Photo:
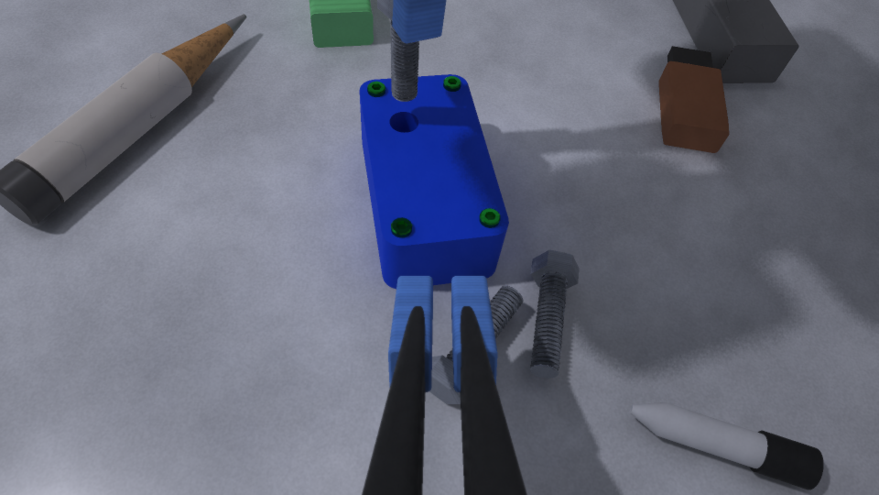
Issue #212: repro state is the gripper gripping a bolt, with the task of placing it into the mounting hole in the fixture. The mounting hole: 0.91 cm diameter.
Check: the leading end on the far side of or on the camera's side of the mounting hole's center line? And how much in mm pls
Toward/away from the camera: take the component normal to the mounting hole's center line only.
far side, 3 mm
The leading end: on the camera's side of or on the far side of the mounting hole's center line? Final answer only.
far side
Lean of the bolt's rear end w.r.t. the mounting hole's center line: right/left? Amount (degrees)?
left, 1 degree
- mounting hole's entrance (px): (404, 122)
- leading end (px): (404, 92)
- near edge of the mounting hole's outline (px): (403, 132)
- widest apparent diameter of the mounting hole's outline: 29 px
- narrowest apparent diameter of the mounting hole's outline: 21 px
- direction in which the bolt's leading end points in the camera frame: [-0.06, 0.52, 0.85]
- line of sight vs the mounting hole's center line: 45 degrees
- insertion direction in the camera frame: [-0.07, 0.55, 0.83]
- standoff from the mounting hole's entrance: 9 mm
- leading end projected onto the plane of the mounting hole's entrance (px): (403, 115)
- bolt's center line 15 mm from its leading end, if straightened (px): (405, 52)
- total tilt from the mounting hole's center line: 3 degrees
